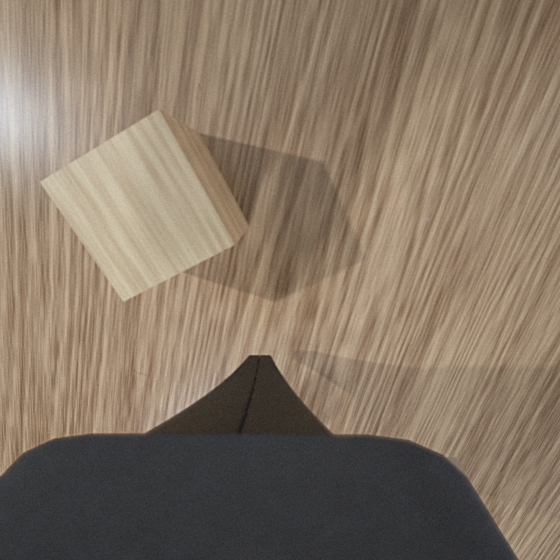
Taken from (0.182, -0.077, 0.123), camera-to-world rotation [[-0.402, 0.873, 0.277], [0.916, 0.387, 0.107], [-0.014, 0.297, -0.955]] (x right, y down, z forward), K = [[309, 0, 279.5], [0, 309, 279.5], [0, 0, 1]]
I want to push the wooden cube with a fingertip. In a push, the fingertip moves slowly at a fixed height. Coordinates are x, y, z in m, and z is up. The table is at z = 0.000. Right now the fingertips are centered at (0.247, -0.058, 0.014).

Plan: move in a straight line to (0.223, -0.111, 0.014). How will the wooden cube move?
It slides, and turns clockwise by about 30° (seen from above).

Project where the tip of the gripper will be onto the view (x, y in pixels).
(152, 253)
